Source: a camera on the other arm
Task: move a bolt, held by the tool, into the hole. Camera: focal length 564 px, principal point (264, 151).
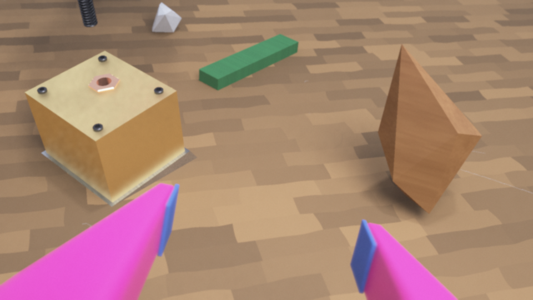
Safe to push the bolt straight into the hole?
Yes. It's lined up and straight, so slide it straight in.

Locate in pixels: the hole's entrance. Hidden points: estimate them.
(103, 81)

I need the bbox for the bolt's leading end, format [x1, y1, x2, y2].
[83, 20, 97, 27]

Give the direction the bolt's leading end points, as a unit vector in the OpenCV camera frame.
[0.00, 0.74, 0.67]

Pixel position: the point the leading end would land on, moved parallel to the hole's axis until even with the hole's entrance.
(104, 81)
